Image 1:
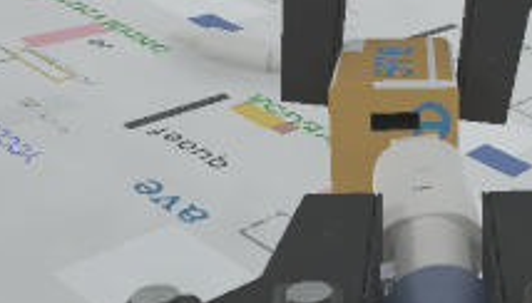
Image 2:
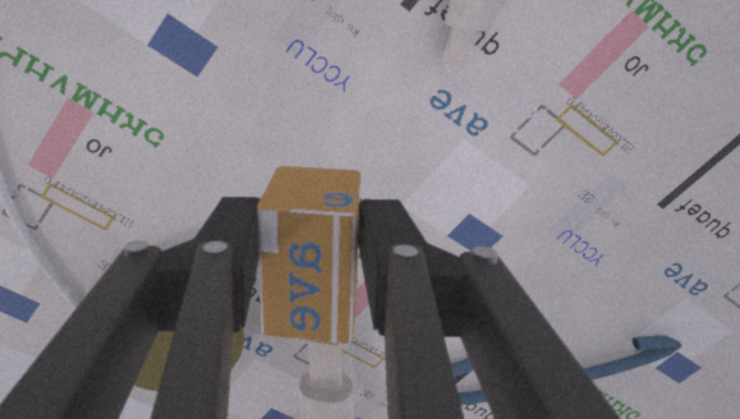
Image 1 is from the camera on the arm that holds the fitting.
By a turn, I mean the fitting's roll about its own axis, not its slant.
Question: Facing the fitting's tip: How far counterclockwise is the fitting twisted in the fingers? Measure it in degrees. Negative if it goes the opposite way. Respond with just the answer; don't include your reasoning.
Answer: -6

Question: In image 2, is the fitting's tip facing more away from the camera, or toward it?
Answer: Toward

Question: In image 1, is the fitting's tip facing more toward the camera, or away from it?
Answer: Away
